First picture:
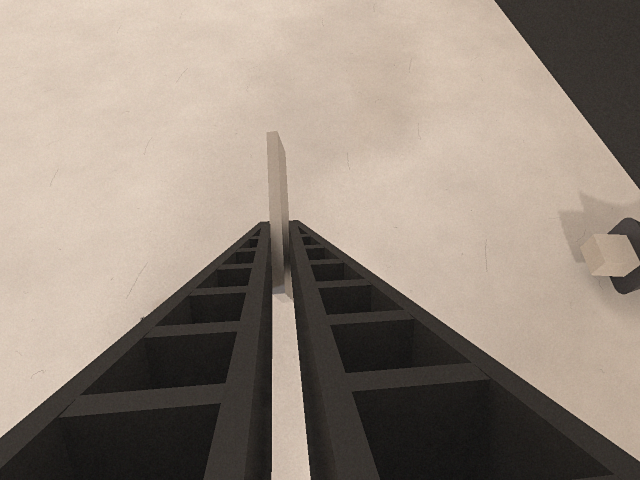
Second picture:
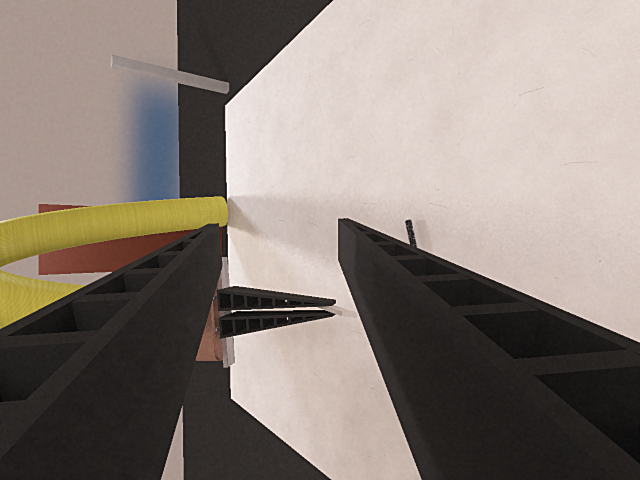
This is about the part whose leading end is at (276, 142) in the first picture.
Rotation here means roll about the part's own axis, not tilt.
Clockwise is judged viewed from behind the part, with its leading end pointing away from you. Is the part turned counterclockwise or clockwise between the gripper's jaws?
counterclockwise

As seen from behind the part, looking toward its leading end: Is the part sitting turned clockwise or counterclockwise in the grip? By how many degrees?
counterclockwise, 12 deg

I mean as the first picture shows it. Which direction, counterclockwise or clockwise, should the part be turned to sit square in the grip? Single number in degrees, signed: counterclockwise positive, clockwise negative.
-12

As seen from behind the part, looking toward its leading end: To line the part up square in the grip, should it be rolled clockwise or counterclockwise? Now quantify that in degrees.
clockwise, 12 deg
